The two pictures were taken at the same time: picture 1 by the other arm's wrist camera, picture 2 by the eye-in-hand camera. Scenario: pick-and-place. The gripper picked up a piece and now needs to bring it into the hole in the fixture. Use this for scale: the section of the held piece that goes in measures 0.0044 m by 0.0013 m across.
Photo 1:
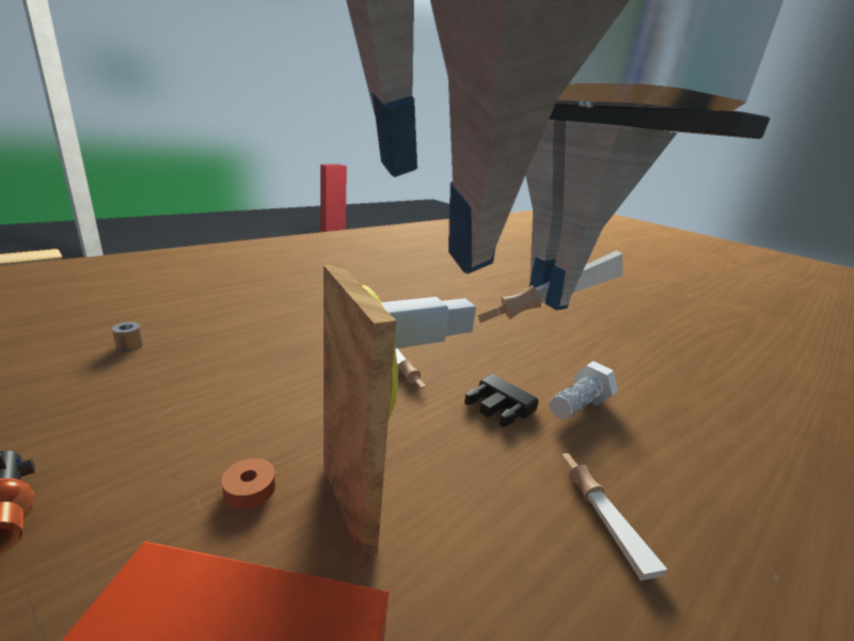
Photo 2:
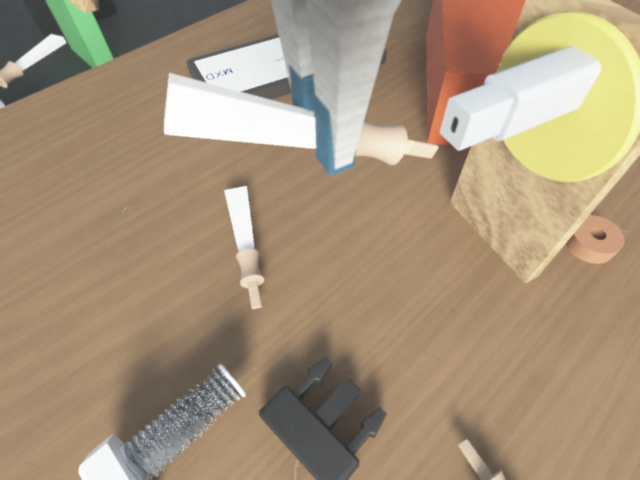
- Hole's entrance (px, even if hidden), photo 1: [468, 315]
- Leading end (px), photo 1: [478, 319]
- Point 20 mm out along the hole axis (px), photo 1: [505, 310]
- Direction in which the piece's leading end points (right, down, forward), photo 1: [-0.93, 0.36, -0.07]
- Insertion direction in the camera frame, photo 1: [-0.88, 0.12, -0.46]
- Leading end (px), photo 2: [433, 151]
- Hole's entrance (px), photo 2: [454, 124]
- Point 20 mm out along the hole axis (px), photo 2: [395, 148]
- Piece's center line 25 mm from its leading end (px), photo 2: [357, 138]
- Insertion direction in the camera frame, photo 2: [0.89, -0.39, 0.24]
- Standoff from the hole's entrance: 0.008 m
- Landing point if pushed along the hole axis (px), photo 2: [457, 142]
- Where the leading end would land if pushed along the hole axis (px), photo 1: [463, 321]
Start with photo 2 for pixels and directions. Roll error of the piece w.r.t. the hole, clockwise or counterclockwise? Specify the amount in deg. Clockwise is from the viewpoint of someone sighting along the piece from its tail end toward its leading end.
0°
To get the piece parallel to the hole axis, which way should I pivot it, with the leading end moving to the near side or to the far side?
Near side
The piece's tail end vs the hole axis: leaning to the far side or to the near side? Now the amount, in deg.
10° to the near side
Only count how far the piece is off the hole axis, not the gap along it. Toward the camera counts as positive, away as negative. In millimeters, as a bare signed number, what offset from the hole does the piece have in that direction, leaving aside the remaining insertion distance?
-1
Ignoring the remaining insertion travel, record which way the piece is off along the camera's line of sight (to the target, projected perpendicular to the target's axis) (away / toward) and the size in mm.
Away, 1 mm
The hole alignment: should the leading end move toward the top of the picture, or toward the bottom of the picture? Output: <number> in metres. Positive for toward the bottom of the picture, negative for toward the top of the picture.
-0.005
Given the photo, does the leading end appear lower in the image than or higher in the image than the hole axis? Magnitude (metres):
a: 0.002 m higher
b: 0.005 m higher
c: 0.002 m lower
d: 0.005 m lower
d
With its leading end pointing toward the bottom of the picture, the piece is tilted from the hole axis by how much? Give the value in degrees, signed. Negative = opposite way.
+25
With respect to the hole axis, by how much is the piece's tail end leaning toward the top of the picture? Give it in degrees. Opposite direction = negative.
+25
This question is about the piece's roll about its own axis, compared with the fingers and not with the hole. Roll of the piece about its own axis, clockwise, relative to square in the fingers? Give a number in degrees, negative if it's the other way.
+3
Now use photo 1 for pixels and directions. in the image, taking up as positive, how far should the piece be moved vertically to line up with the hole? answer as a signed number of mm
+2 mm
